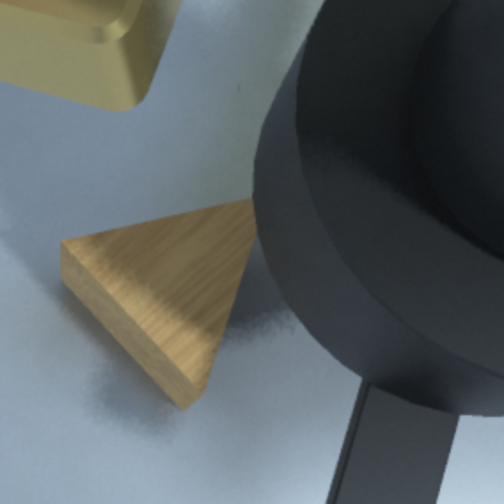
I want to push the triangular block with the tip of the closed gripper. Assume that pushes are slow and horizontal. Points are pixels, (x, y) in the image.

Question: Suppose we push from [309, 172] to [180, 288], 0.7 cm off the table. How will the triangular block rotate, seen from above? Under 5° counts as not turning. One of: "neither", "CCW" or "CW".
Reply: neither
